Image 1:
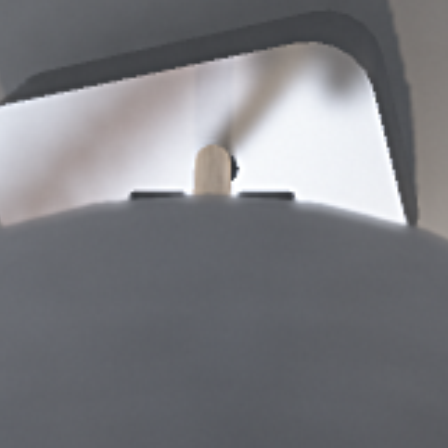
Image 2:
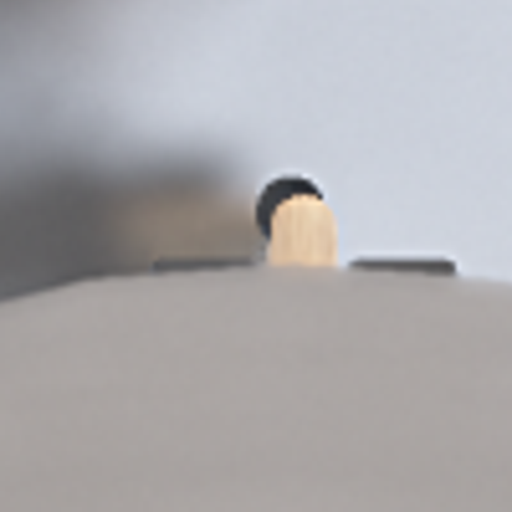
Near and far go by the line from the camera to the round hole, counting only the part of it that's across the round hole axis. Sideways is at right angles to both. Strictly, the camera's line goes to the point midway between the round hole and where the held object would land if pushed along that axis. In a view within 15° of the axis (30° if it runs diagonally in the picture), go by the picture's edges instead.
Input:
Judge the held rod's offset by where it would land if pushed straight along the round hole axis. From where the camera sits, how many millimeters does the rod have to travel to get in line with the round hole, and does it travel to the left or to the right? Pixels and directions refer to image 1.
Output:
1.5 mm, to the right
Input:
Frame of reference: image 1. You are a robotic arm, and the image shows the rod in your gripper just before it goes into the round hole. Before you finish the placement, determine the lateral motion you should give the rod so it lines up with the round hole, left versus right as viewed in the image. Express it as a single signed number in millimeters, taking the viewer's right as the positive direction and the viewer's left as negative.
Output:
+1.5 mm
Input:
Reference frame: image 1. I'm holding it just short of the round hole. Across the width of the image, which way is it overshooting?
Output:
To the left.
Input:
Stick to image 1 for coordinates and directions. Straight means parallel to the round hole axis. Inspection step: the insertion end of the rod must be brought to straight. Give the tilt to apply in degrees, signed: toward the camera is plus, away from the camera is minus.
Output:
15°
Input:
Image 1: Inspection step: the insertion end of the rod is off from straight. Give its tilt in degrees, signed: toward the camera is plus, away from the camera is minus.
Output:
-15°
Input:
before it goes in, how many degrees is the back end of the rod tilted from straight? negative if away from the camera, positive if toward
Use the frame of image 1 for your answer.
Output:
+15°
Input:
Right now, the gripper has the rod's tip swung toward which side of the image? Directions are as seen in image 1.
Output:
Left
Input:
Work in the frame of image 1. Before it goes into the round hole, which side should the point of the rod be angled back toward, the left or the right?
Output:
It should be angled back toward the right.
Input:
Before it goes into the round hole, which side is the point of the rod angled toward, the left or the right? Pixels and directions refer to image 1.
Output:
It's angled toward the left.
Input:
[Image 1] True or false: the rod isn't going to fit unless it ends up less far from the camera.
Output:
False
